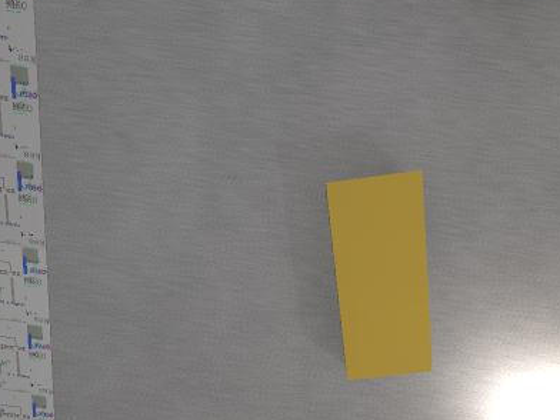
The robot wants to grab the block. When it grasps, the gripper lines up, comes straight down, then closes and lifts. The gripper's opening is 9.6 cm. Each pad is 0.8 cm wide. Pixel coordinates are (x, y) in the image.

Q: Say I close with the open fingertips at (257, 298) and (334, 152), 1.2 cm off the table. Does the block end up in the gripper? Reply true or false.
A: false
